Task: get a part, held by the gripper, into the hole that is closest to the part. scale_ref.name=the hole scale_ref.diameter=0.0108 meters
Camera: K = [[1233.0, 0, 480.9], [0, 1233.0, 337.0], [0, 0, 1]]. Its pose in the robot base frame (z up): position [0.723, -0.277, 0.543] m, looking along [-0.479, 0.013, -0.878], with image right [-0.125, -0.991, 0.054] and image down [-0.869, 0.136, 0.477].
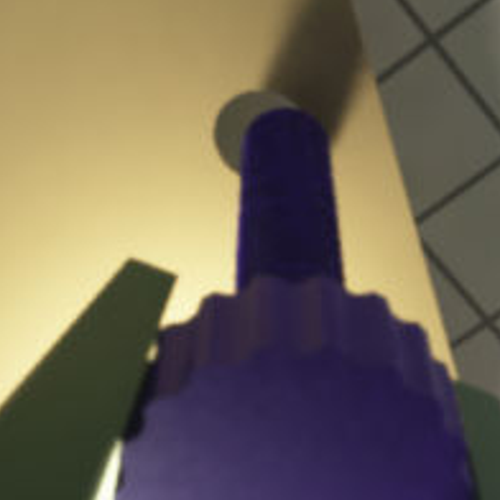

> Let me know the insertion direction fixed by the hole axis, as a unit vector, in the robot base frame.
[0.00, 0.00, -1.00]
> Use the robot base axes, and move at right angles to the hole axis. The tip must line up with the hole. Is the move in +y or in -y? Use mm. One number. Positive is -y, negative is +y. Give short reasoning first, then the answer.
Move right ≈ -2.8 mm, along [-0.44, -0.90, 0.00]
Move away from the camera ≈ -0.1 mm, along [-0.90, 0.44, 0.00]
y: -2.8 × -0.9 + -0.1 × 0.44 = 2.5 mm
=> -2.5
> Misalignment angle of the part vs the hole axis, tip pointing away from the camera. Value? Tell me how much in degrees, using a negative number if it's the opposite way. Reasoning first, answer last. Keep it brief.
Tip at [286, 147]
50 mm back along its center line: [293, 386]
If it were straight, that would be at [229, 371]
The difference has a component of 0.0 px towards the camera
At about 11.26 px/mm, that's 0.0 / 11.26 = 0.0 mm
Its tail end leans asin(0.0 / 50) = 0° that way
=> 0
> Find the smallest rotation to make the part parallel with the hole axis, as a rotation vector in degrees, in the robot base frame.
[-5, 2, 0]
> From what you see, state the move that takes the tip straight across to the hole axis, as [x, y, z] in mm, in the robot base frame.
[1.4, 2.5, 0.0]
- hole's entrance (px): [262, 137]
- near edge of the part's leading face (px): [297, 107]
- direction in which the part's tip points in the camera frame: [-0.15, -0.50, 0.85]
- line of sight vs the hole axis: 20°
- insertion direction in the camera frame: [-0.05, -0.48, 0.88]
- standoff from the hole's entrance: 0.6 mm
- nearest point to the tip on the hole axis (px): [261, 138]
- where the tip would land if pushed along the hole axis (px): [286, 145]
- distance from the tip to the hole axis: 2.8 mm
